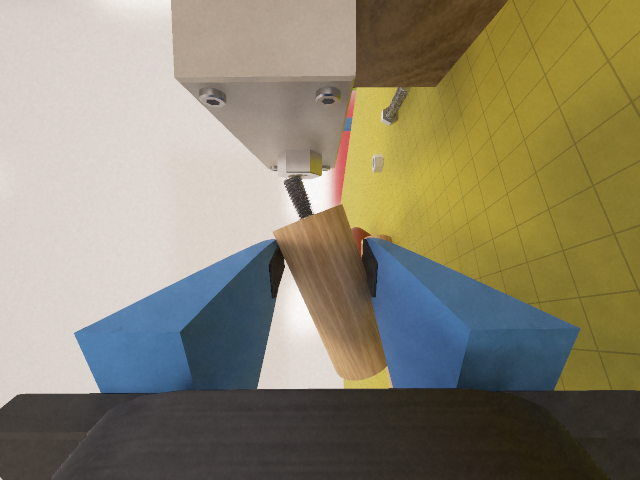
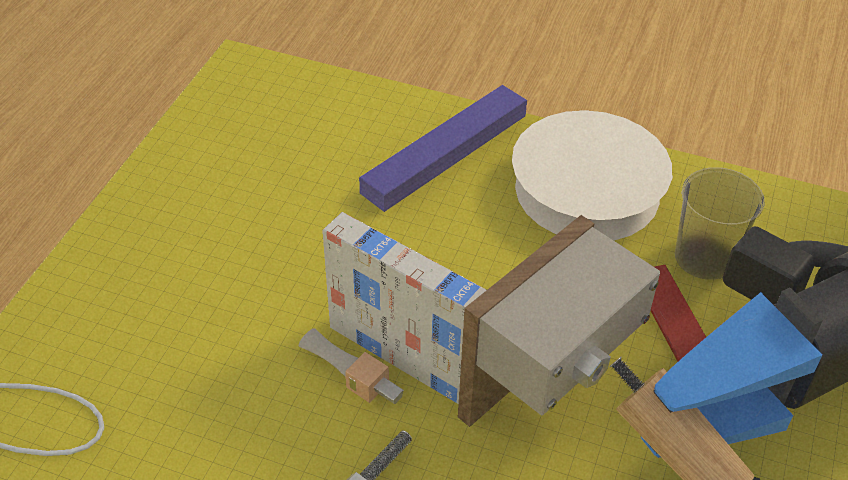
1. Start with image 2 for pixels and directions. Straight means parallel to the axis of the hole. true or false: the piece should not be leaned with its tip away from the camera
false
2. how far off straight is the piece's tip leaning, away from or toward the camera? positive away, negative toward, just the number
-18°
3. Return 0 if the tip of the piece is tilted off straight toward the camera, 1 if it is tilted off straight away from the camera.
0
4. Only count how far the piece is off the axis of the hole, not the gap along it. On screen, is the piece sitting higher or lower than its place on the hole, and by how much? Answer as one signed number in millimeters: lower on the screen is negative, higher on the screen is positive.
+9.0 mm
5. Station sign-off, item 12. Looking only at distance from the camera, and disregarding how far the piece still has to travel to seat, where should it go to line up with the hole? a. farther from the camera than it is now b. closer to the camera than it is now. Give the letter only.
b
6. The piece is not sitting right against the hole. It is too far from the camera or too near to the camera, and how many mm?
Too far from the camera, by 3.1 mm.
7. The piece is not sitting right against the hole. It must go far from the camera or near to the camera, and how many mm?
Near to the camera, by 3.1 mm.
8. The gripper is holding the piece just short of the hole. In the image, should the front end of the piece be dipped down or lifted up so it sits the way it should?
down
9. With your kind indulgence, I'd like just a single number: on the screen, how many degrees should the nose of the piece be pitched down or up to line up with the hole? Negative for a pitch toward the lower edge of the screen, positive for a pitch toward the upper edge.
-12°
